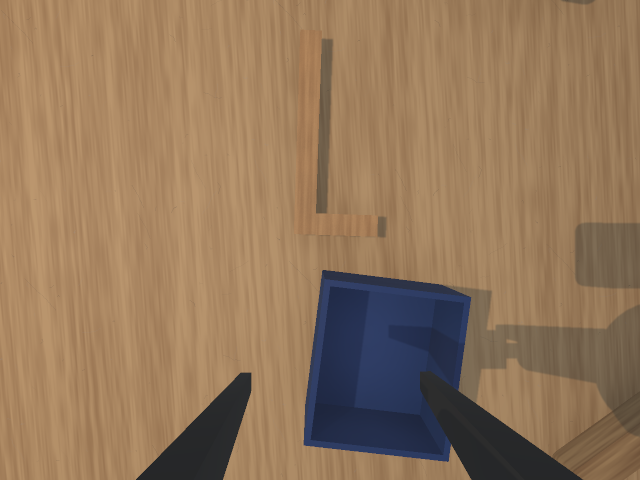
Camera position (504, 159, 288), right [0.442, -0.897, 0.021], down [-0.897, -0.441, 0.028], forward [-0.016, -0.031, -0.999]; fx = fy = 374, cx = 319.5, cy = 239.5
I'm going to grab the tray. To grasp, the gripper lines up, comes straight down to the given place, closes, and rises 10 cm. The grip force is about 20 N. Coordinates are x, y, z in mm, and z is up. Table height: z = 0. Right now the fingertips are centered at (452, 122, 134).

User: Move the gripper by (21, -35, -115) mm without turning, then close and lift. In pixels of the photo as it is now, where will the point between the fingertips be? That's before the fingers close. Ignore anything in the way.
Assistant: (382, 311)

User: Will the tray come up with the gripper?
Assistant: No.

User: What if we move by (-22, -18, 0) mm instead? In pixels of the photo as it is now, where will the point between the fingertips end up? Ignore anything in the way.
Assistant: (352, 446)

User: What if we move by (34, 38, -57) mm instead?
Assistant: (295, 256)

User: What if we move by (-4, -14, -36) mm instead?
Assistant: (351, 371)

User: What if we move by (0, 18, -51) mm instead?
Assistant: (300, 329)

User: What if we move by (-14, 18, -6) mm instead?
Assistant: (282, 386)

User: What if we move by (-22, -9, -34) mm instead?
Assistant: (328, 398)

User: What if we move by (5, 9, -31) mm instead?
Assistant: (320, 337)
